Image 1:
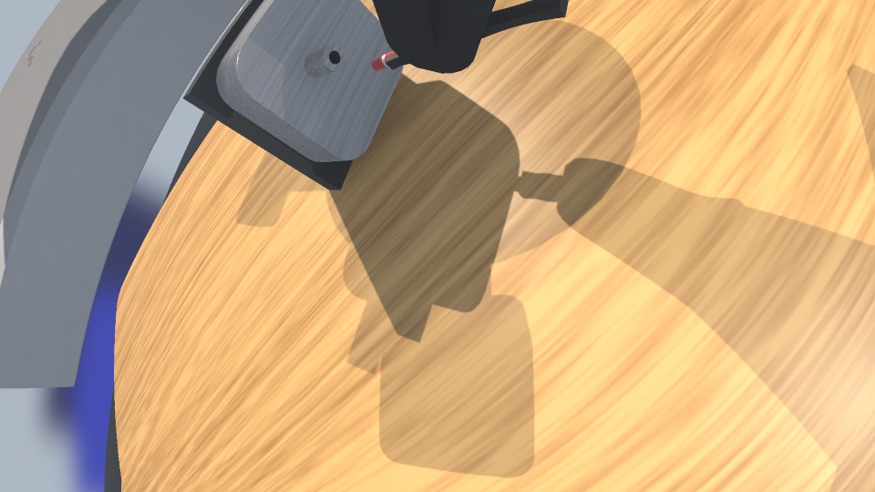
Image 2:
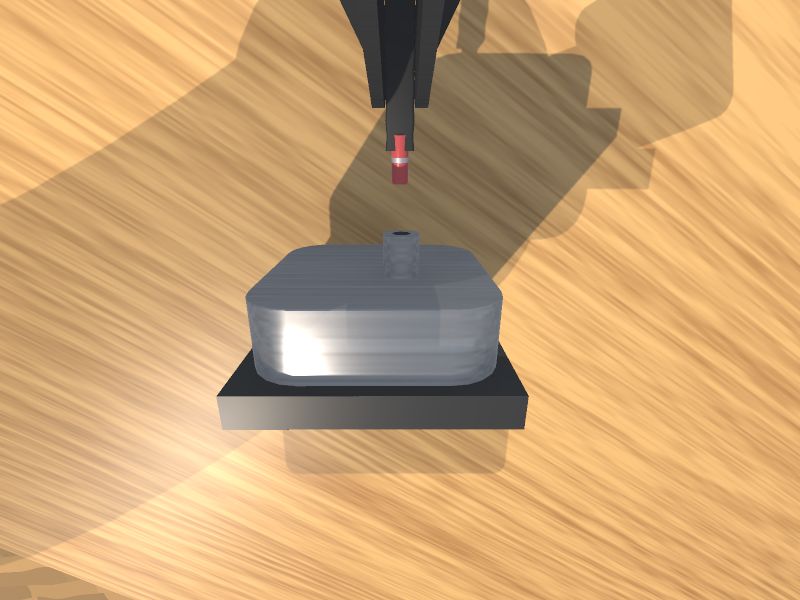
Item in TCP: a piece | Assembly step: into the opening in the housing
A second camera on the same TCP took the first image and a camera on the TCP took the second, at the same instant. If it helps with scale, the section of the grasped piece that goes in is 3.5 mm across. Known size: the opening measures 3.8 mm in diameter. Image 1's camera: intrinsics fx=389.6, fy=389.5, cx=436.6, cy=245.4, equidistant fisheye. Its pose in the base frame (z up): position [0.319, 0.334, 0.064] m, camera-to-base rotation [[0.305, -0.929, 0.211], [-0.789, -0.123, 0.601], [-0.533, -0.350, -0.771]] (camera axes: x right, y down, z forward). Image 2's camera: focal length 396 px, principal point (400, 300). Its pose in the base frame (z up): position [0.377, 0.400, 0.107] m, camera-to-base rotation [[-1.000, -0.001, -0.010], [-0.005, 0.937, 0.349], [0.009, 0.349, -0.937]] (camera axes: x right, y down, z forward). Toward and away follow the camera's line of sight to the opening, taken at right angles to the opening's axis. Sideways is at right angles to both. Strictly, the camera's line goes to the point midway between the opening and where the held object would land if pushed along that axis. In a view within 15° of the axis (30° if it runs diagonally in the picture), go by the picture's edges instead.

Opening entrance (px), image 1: (334, 57)
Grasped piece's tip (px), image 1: (376, 65)
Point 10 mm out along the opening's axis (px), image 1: (359, 48)
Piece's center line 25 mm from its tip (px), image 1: (451, 36)
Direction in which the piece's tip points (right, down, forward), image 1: [-0.73, -0.08, 0.68]
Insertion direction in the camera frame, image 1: [-0.79, -0.12, 0.60]
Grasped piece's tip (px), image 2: (399, 183)
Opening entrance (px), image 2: (401, 233)
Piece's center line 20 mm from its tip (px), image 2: (399, 76)
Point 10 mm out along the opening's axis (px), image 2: (401, 183)
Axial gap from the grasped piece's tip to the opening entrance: 9.5 mm
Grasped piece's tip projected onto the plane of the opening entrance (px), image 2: (399, 227)
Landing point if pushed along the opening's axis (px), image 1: (352, 72)

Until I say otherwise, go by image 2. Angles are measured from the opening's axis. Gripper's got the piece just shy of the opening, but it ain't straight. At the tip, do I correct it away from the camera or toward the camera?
Toward

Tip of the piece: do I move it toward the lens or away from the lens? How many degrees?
Toward the lens, 7°

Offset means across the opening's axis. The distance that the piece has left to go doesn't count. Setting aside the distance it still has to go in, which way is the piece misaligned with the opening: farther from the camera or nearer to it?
Farther

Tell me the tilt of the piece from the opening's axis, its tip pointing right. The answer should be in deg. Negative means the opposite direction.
0

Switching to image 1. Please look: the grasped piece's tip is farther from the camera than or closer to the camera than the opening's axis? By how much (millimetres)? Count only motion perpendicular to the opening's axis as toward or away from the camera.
4.3 mm farther

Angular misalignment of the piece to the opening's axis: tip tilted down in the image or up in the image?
Down
